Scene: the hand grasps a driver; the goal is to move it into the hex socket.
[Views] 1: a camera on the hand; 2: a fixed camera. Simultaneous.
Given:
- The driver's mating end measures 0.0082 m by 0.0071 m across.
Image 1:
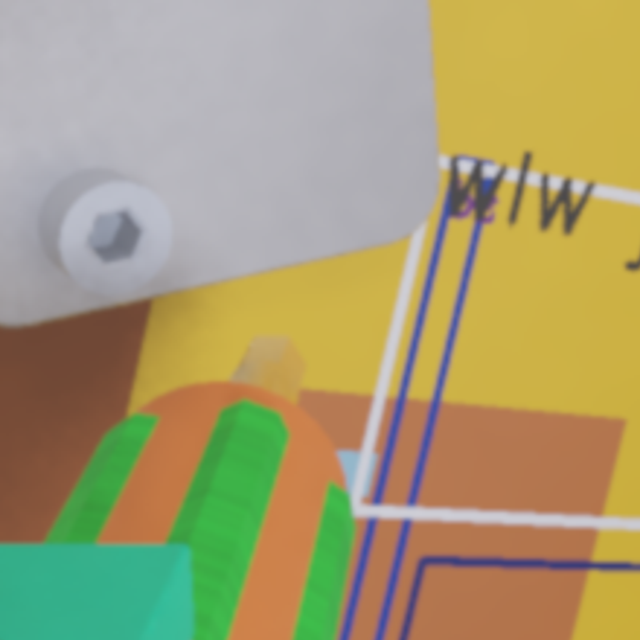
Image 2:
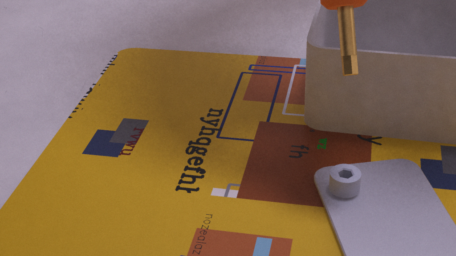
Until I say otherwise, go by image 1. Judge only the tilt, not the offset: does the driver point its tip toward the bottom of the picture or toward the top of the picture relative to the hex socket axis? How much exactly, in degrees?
up, 1°

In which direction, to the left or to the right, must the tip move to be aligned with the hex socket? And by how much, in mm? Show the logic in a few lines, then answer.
Tip at (273, 363), hex socket at (117, 238)
Gap along the axis ≈ 61.5 mm
Pushed straight in, it lands at (101, 246)
Its miss has a component of 16.2 px to the left
Scale that way ≈ 6.52 px/mm
Offset = 16.2 / 6.52 = 2.5 mm
=> right, 2.5 mm

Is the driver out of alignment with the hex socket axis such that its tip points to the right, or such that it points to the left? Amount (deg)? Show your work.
Tip at (273, 363)
50 mm back along its center line: (204, 551)
If it were straight, that would be at (490, 510)
The difference has a component of 257.4 px to the left
At about 9.77 px/mm, that's 257.4 / 9.77 = 26.3 mm
Its rear end leans asin(26.3 / 50) = 32° that way, so its tip points to the right
=> right, 32°
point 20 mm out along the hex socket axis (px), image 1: (166, 270)
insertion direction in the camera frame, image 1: [-0.53, -0.21, 0.82]
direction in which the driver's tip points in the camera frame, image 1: [0.00, -0.26, 0.97]
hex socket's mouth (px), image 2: (345, 173)
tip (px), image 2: (350, 75)
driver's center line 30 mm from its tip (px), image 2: (345, 16)
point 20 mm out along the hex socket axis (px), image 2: (347, 144)
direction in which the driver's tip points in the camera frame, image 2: [0.08, 1.00, 0.04]
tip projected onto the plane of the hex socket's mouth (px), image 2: (343, 170)
